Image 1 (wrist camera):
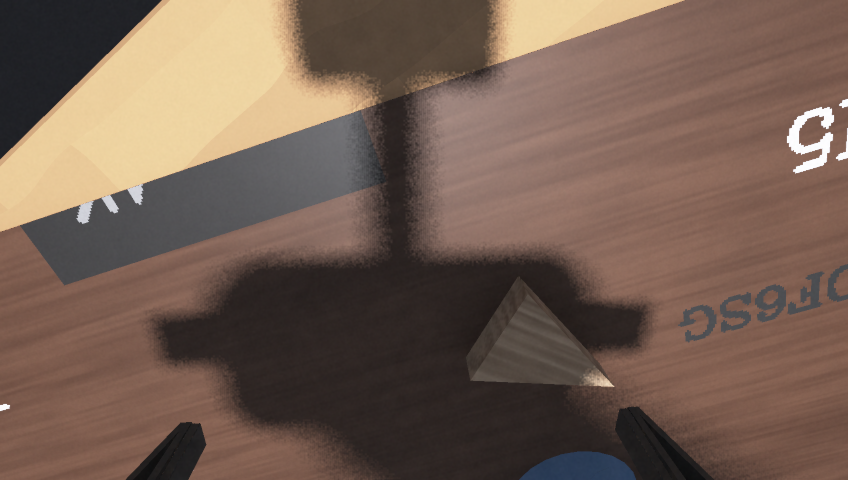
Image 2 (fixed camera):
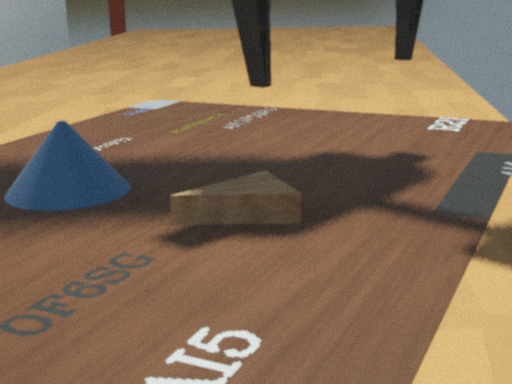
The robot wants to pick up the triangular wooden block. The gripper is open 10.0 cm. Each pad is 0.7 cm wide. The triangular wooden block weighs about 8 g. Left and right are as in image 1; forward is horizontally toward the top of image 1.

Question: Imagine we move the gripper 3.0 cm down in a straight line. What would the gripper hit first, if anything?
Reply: Nothing
